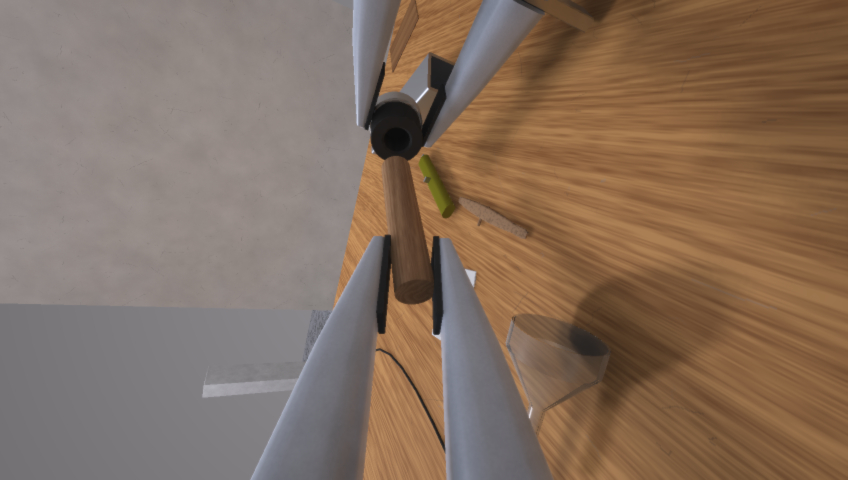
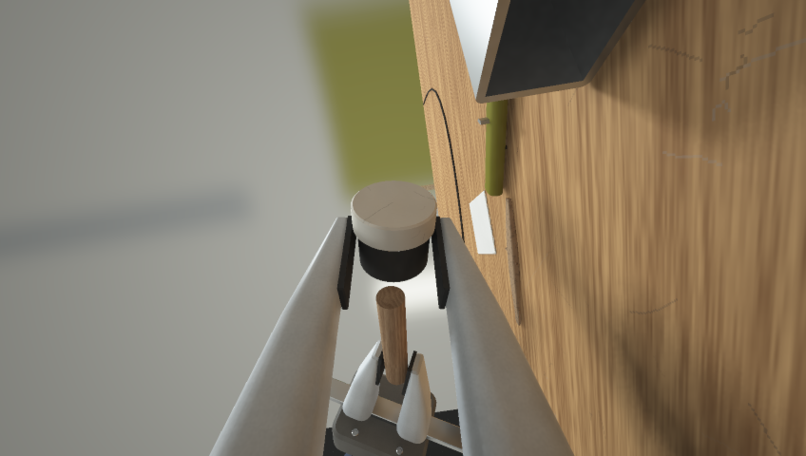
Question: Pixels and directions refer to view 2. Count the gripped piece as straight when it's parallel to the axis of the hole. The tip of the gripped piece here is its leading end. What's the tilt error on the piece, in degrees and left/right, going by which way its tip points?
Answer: 3° left

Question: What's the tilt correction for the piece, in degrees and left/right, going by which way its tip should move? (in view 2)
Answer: 3° right

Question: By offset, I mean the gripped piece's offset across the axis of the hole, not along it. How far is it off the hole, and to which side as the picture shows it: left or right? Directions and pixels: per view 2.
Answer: 2 mm to the left

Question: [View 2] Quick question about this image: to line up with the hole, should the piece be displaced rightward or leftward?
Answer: It should be displaced rightward.

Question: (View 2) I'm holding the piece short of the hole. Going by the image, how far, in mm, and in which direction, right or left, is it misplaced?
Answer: 2 mm, left
